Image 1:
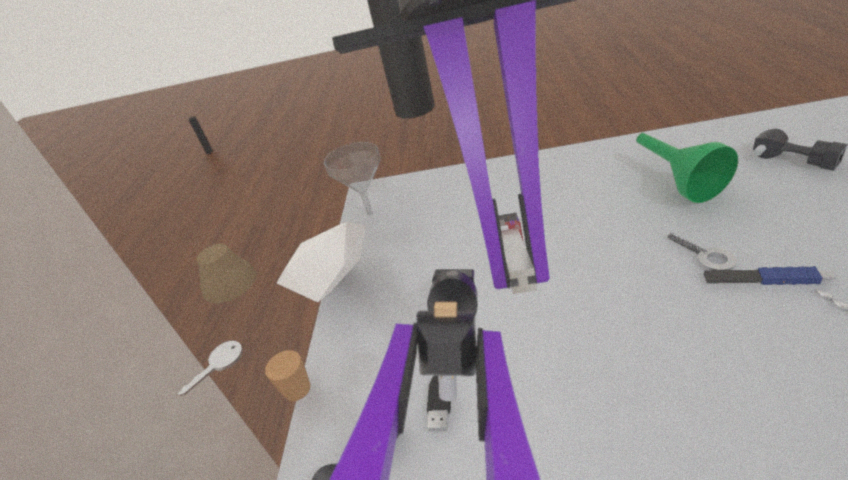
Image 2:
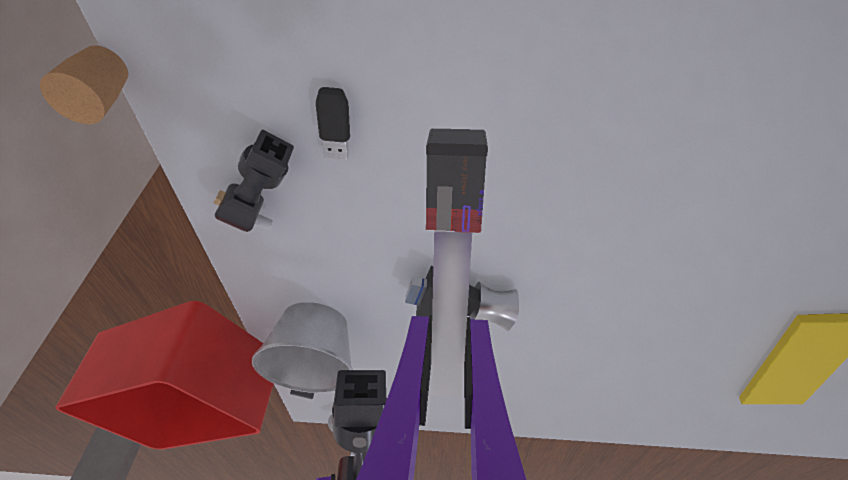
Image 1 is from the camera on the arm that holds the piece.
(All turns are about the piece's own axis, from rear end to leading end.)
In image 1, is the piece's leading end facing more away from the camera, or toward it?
Away
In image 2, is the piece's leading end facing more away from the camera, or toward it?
Toward
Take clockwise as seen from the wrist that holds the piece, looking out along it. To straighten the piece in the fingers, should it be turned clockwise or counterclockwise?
Clockwise
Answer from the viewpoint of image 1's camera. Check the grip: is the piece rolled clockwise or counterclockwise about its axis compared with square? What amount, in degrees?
Counterclockwise, 5°
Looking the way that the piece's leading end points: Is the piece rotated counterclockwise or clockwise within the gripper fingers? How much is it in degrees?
Counterclockwise, 5°
